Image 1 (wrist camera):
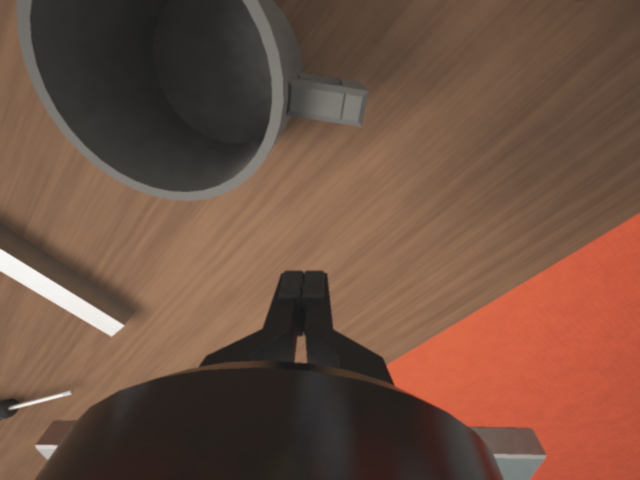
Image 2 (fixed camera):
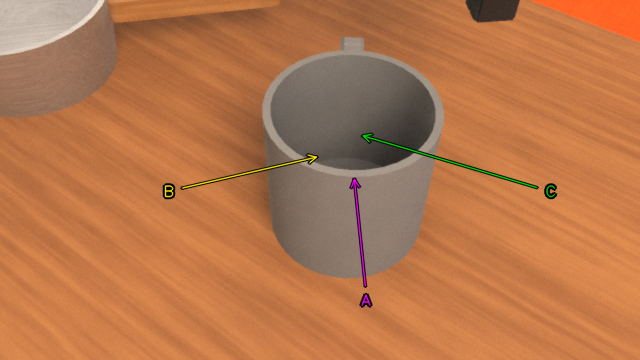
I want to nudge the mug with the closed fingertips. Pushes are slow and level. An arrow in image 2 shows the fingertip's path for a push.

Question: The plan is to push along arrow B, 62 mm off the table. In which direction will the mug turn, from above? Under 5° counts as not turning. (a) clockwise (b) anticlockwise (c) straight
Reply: b

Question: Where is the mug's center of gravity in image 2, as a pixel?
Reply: (348, 165)
